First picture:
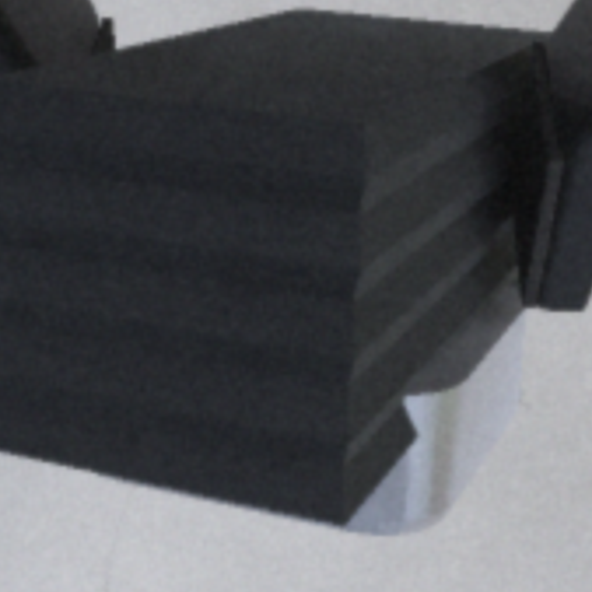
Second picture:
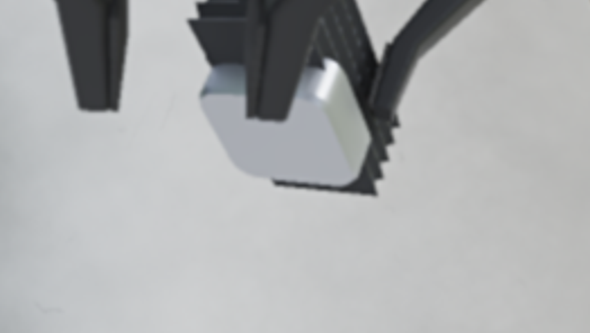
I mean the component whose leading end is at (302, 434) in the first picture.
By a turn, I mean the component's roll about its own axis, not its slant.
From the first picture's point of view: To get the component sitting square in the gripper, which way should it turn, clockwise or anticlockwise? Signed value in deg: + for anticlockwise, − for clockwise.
20
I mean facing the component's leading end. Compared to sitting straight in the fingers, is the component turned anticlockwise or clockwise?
Anticlockwise
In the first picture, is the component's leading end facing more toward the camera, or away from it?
Away
